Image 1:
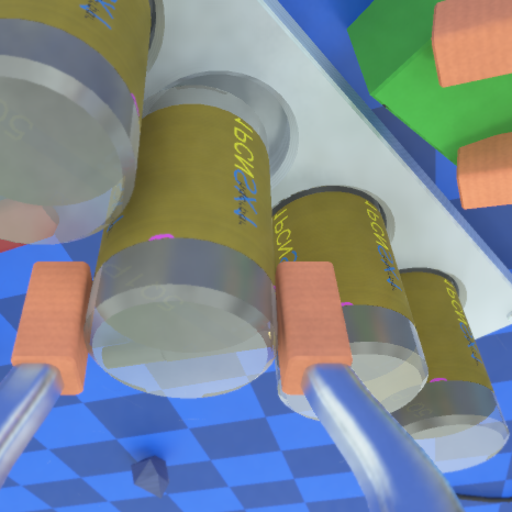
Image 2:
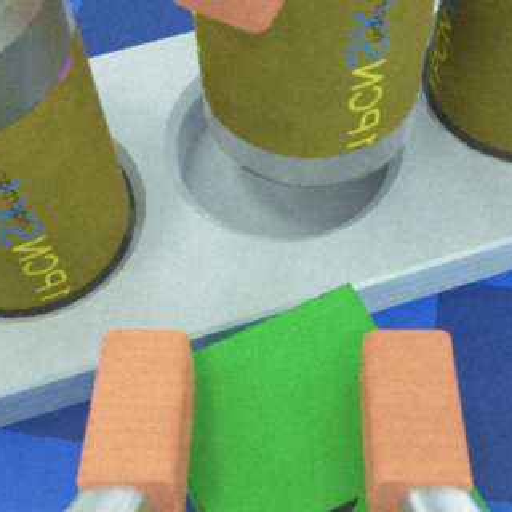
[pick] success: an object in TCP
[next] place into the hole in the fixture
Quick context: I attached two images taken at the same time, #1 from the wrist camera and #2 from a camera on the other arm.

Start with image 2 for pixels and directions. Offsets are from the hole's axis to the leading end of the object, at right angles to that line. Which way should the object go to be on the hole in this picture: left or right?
left

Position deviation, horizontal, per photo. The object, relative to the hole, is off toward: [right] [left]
Right

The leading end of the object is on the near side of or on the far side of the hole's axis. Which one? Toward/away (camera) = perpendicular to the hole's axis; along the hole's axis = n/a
Far side

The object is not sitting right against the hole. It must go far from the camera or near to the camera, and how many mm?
Near to the camera, by 3.7 mm.

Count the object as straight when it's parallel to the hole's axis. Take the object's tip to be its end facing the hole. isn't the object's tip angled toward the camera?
yes

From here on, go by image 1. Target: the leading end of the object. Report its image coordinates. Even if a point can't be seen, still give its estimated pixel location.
[195, 145]

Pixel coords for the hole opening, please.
[216, 147]

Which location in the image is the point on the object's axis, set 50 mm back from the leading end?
[183, 299]

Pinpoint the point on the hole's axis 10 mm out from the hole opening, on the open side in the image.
[217, 171]

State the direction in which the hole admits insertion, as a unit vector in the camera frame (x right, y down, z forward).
[0.00, -0.77, 0.64]

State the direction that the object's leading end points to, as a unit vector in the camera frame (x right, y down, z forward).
[0.05, -0.78, 0.62]

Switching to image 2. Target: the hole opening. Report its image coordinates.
[283, 138]

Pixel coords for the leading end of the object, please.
[309, 111]

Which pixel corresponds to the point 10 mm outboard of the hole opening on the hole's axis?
[283, 100]

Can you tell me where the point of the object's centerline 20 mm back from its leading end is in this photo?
[311, 21]

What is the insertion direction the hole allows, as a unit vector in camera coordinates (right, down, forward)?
[0.01, 0.39, 0.92]

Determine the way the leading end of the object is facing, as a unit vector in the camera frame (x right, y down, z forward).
[0.00, 0.43, 0.90]

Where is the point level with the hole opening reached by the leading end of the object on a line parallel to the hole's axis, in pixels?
[309, 121]

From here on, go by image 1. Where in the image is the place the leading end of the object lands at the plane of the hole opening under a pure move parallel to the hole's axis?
[195, 139]

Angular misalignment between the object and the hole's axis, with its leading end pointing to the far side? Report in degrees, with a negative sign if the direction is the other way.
-1

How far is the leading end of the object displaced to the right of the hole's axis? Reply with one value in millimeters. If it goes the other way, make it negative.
-5.3

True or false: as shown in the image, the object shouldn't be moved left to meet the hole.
True
